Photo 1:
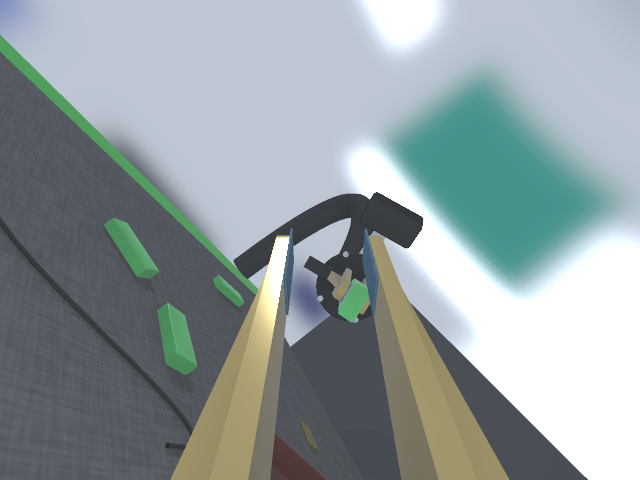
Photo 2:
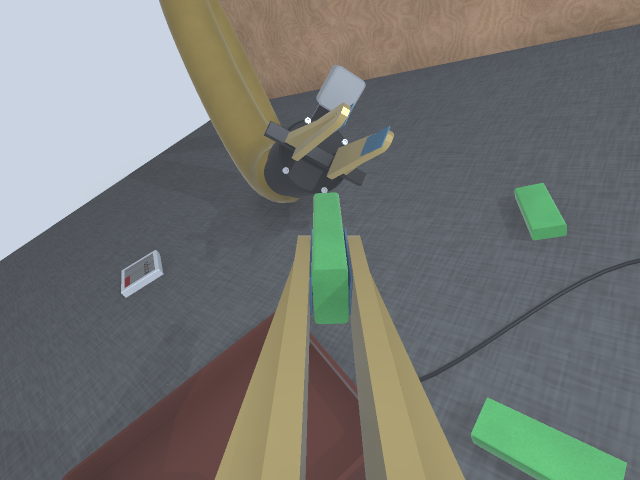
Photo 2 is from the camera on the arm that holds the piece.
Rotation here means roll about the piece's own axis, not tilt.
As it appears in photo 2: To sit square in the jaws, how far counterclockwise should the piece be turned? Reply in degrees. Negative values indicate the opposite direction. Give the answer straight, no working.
-2.8

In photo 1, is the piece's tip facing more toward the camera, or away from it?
Toward
